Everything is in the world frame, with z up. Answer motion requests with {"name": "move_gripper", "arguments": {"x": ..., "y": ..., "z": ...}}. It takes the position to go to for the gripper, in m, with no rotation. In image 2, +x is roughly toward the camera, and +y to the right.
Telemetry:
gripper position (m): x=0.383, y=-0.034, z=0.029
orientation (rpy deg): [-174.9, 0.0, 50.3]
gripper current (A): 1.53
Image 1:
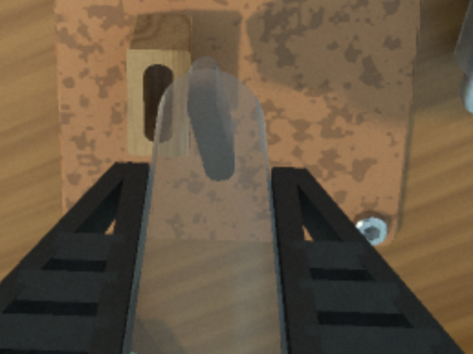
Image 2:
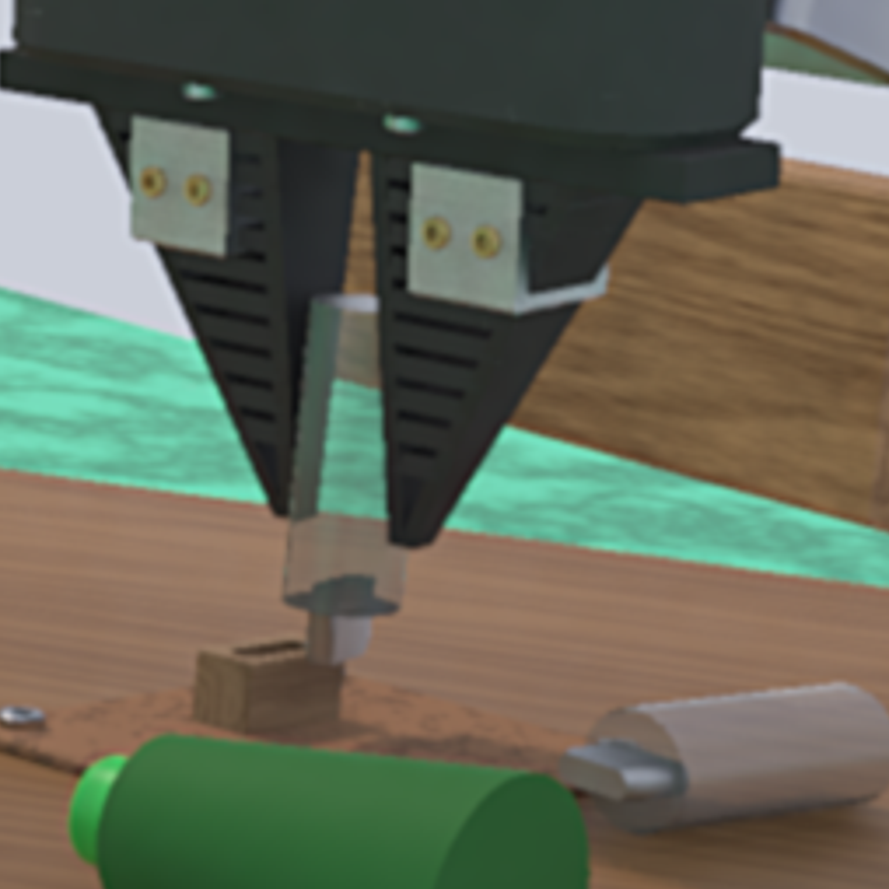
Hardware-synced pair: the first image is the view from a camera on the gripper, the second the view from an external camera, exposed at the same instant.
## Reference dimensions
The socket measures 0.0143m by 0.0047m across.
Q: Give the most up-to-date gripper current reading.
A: 1.53 A
